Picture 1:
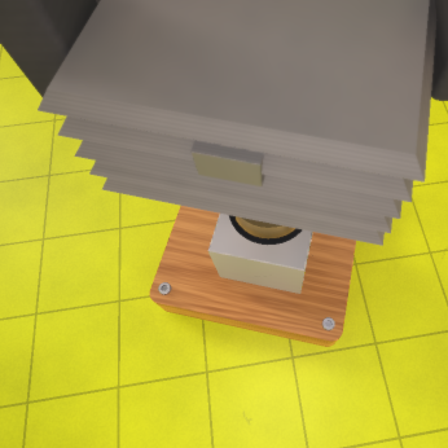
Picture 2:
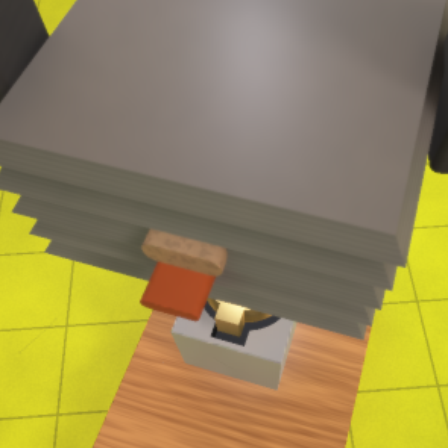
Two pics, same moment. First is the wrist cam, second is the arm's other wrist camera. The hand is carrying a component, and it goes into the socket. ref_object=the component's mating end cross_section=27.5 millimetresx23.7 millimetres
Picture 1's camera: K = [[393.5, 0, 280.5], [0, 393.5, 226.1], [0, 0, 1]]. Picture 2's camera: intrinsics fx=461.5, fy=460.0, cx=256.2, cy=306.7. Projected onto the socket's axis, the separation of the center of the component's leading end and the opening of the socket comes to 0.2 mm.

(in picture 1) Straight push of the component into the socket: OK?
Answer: Yes. It's lined up and straight, so slide it straight in.
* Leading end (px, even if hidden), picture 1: (269, 206)
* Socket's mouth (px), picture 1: (269, 206)
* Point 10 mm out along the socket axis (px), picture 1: (268, 191)
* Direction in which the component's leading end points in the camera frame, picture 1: [-0.01, 0.41, 0.91]
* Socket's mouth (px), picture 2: (247, 285)
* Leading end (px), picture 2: (246, 284)
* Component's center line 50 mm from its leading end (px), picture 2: (239, 155)
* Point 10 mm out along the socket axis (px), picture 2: (246, 267)
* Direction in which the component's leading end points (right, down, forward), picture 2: [0.01, 0.42, 0.91]
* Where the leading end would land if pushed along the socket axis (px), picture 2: (246, 285)
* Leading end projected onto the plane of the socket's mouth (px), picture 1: (269, 206)
